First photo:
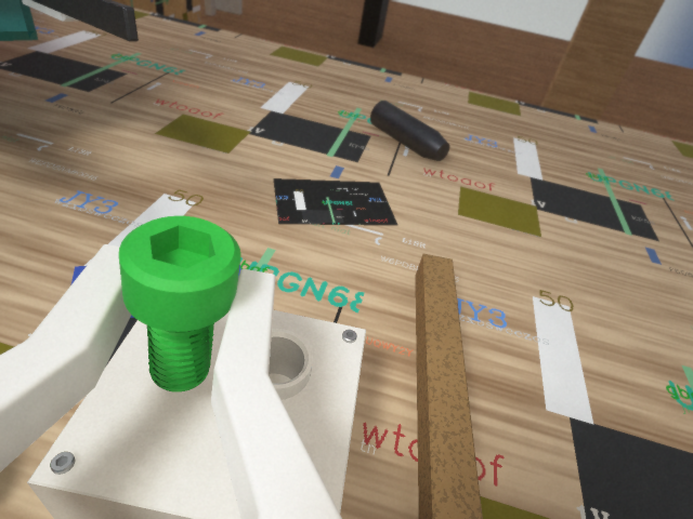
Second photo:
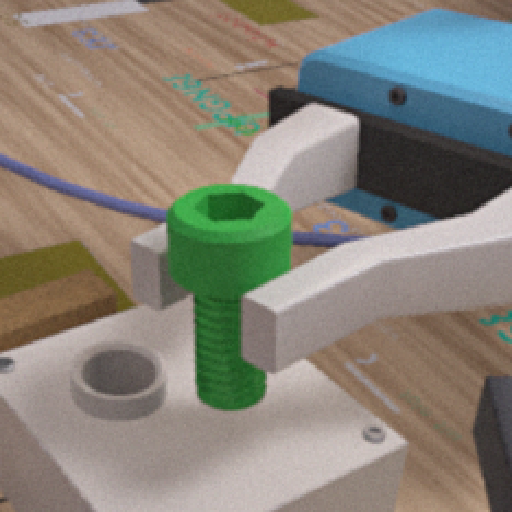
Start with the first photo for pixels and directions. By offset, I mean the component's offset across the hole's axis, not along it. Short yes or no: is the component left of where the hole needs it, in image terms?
Yes
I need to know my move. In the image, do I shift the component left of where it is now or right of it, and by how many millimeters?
Right of it, 27 mm
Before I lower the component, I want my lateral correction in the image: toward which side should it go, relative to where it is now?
The right.
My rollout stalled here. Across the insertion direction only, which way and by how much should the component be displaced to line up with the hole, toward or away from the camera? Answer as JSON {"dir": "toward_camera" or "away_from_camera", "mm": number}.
{"dir": "away_from_camera", "mm": 4}
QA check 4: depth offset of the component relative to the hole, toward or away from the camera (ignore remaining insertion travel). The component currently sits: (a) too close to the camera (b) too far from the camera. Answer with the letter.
a
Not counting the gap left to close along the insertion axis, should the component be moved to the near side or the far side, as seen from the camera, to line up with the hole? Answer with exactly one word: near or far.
far
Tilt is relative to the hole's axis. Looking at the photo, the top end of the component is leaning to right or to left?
right
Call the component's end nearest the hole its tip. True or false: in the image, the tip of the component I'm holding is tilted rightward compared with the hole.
False
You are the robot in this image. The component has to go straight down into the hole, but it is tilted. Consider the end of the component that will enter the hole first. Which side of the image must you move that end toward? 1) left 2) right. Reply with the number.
2
